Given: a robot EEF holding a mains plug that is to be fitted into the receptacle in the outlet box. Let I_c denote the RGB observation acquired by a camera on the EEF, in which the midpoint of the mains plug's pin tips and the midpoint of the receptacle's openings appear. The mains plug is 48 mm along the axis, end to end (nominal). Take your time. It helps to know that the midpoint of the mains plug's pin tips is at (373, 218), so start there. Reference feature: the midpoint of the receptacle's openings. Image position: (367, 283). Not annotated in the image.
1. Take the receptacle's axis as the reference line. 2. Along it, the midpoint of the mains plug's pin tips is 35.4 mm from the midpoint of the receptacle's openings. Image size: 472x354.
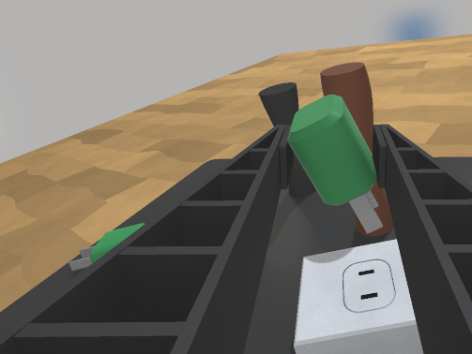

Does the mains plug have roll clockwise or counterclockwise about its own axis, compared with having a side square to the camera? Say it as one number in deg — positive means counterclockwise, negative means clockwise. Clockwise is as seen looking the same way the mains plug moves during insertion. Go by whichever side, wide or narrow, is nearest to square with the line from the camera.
-12

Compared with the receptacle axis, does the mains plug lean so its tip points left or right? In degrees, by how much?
Right, 15°

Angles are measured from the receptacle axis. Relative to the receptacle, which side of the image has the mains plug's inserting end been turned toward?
Right

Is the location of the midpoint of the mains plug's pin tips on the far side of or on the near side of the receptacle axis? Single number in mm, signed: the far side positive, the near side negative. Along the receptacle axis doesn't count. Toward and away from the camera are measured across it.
-7.7

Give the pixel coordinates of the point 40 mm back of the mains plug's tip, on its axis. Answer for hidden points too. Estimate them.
(323, 131)

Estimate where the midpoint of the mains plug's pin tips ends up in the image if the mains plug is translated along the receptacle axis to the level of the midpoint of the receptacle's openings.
(389, 294)
